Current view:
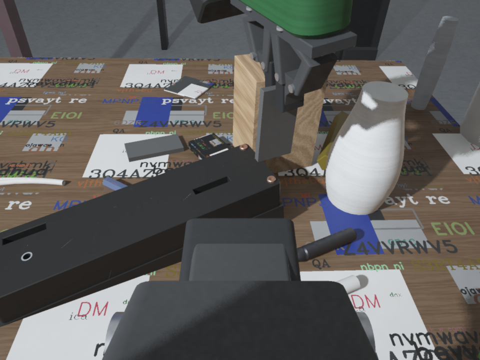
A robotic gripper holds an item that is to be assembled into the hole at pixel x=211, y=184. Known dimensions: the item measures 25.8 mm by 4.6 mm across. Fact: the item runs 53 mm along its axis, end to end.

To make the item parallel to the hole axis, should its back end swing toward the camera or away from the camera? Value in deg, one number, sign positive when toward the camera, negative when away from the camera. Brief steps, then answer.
If it were straight, the item would be seen about 51° from end-on
It's seen about 52° from end-on
Its back end leans 52 - 51 = 1° away from the camera, so its tip points toward the camera
Answer: 1
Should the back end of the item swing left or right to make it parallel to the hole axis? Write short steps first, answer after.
Tip at (272, 155)
30 mm back along its center line: (277, 119)
If it were straight, that would be at (272, 119)
The difference has a component of 5.0 px right
At about 1.57 px/mm, that's 5.0 / 1.57 = 3.2 mm
Its back end leans asin(3.2 / 30) = 6° that way, so its tip points left
Answer: left
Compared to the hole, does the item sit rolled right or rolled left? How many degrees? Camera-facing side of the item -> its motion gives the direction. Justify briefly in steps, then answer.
Across its tip, its midline runs from (256, 160) to (289, 151)
Matched to the hole, that would run from (256, 160) to (288, 151)
So it's rolled about 2° left
Answer: left, 2°
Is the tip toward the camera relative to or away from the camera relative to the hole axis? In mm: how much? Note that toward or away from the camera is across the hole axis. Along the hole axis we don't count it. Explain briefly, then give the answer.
Tip at (272, 155), hole at (211, 184)
Gap along the axis ≈ 19.7 mm
Pushed straight in, it lands at (273, 176)
Its miss has a component of 2.4 px away from the camera
Scale that way ≈ 0.94 px/mm
Offset = 2.4 / 0.94 = 2.6 mm
Answer: away, 2.6 mm
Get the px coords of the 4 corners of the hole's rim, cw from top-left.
(192, 189), (227, 175), (230, 180), (195, 194)
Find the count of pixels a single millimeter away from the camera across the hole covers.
0.9
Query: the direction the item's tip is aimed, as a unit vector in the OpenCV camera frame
[-0.04, 0.74, 0.67]
